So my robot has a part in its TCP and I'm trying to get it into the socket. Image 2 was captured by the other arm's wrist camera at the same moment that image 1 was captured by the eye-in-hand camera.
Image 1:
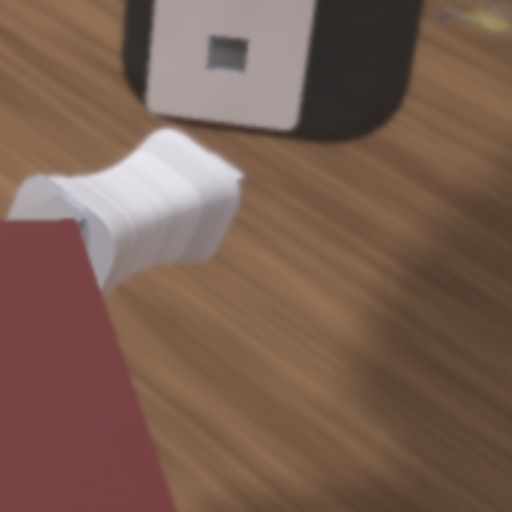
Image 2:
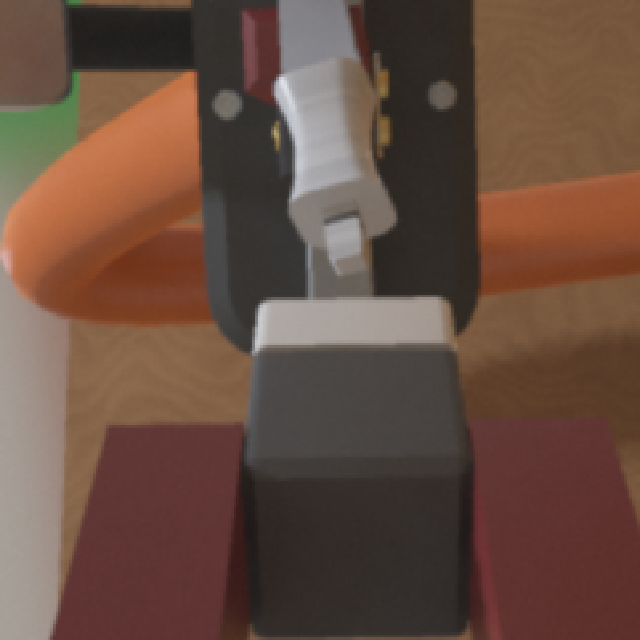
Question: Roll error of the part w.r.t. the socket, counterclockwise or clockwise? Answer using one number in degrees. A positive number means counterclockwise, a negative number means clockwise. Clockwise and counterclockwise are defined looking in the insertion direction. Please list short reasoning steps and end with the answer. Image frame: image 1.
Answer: Across its leading end, its midline runs from x=210, y=169 to x=236, y=188
Matched to the socket, that would run from x=209, y=173 to x=238, y=183
So it's rolled about 17° clockwise
Final answer: -17

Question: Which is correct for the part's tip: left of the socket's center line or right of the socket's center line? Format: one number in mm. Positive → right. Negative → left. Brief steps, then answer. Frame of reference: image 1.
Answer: Leading end at x=223, y=178, socket at x=227, y=54
Gap along the axis ≈ 28.3 mm
Pushed straight in, it lands at x=253, y=54
Its miss has a component of 25.8 px right
Scale that way ≈ 10.04 px/mm
Offset = 25.8 / 10.04 = 2.6 mm
Final answer: 2.6

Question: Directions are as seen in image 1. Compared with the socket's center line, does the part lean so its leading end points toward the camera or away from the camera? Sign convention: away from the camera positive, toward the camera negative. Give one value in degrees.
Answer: 3

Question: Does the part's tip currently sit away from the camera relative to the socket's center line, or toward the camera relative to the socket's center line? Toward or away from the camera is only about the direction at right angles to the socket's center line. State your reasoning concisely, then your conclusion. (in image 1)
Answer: Image 1: leading end at x=223, y=178, socket at x=227, y=54
Image 2: leading end at x=350, y=264, socket at x=355, y=382
Let g be the gap along the axis, d the offset away from image 1's camera, and s the offset to the right in image 1
s ≈ 2.6 mm
In image 1 it looks 10.5 mm out along the axis: 0.39 g + 0.92 d - 0.02 s = 10.5
In image 2 it looks 11.9 mm out along the axis: 0.5 g + 0.1 d - 0.86 s = 11.9
Solving: g = 28.4 mm, d = -0.6 mm
Final answer: toward

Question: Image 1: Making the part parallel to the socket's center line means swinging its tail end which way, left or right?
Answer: right

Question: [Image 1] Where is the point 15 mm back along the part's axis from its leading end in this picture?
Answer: x=118, y=222

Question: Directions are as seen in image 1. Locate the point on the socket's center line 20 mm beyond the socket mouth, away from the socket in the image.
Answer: x=203, y=137

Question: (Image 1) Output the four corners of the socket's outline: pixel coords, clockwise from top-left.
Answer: x=209, y=34, x=249, y=39, x=244, y=74, x=205, y=69

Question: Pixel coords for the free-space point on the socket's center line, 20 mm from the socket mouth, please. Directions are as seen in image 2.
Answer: x=354, y=276

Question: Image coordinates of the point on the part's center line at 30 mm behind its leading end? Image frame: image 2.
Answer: x=319, y=49

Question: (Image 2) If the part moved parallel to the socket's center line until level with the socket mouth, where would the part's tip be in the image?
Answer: x=352, y=410

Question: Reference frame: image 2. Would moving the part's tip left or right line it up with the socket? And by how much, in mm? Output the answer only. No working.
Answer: right, 0.3 mm
